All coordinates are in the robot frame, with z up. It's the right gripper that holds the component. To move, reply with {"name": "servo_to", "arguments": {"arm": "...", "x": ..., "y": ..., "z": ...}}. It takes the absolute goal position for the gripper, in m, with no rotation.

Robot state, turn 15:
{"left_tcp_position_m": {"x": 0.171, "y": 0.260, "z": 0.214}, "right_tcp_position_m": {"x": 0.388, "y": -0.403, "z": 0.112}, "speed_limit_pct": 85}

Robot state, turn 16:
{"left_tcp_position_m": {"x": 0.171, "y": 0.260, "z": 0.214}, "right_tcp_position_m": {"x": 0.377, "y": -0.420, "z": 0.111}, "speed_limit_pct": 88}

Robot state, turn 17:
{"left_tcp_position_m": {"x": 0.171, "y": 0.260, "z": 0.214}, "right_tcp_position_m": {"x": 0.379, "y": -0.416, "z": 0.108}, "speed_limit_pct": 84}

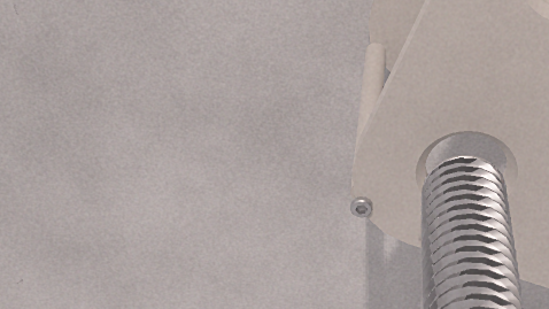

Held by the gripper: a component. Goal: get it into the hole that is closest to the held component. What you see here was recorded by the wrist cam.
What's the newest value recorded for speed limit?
84%
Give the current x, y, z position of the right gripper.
{"x": 0.379, "y": -0.416, "z": 0.108}
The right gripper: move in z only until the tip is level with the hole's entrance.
{"name": "servo_to", "arguments": {"arm": "right", "x": 0.379, "y": -0.416, "z": 0.099}}
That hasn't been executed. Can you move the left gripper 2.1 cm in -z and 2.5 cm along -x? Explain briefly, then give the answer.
Now at {"x": 0.171, "y": 0.260, "z": 0.214}
Move by {"x": -0.025, "y": 0.000, "z": -0.021}
x: 0.171 - 0.025 = 0.146
y: 0.260 + 0.000 = 0.260
z: 0.214 - 0.021 = 0.193
Final answer: {"name": "servo_to", "arguments": {"arm": "left", "x": 0.146, "y": 0.260, "z": 0.193}}
